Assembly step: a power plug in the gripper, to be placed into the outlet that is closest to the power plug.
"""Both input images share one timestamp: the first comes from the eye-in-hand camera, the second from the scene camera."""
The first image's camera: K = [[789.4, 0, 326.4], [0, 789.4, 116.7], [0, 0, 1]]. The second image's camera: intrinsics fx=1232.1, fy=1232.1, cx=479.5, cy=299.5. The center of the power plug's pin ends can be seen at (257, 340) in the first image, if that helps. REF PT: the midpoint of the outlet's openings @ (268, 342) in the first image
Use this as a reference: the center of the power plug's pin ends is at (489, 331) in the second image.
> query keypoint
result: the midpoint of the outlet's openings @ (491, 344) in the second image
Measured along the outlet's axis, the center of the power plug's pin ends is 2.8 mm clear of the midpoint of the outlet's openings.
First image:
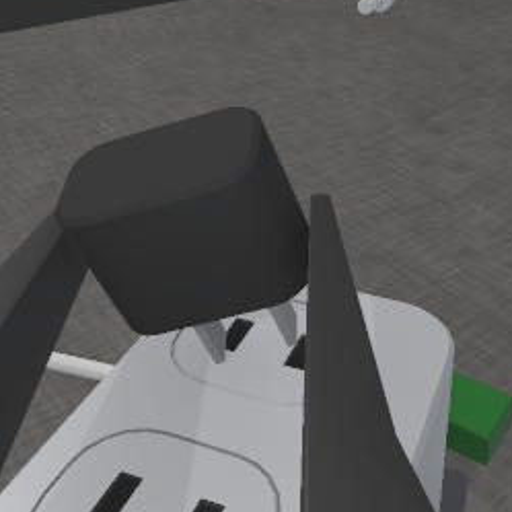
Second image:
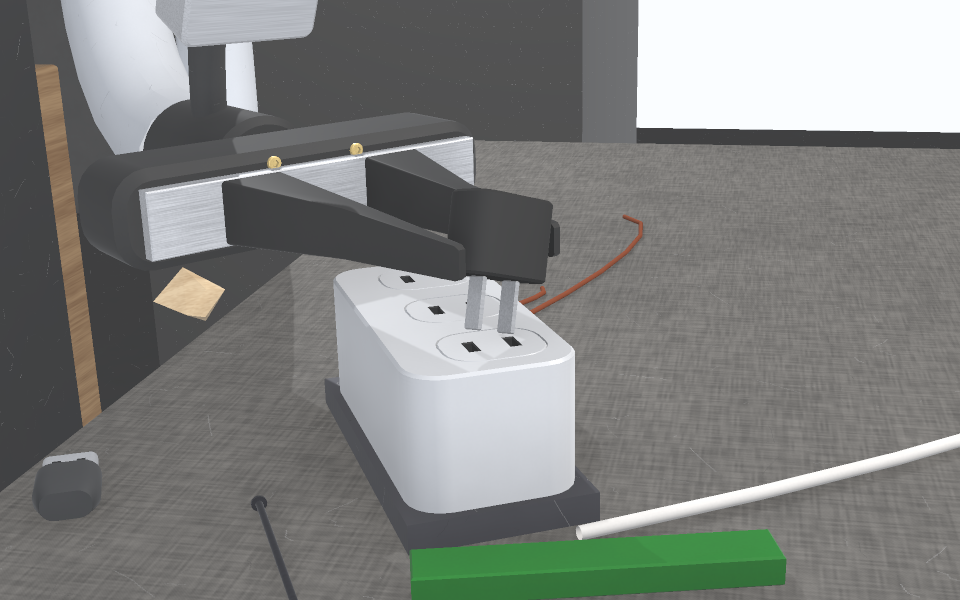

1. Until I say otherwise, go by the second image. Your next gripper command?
Tilt the power plug's upper end 7° to the left and 20° toward the viewer, pivoting on its tip. Twist it 21° clockwise, as seen from its upper end. Move the power plug 0.5 mm to the right and 3.2 mm toward the viewer. Then guide it straight in.
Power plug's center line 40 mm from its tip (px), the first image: (158, 162)
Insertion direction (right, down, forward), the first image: [-0.01, 0.92, 0.40]
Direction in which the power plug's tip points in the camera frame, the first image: [0.30, 0.78, 0.55]
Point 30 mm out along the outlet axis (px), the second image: (489, 245)
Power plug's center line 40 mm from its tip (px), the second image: (503, 198)
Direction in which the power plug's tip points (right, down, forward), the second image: [-0.10, 0.99, -0.04]
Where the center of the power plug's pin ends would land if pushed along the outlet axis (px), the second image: (489, 340)
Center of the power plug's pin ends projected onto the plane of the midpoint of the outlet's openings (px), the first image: (258, 353)
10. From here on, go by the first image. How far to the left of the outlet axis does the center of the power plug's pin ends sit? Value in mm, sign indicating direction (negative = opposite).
1.8
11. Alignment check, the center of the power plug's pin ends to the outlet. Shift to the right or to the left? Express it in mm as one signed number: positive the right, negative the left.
1.8
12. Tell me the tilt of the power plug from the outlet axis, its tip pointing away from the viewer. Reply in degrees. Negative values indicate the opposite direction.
10
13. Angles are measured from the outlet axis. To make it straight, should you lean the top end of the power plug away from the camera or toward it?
away
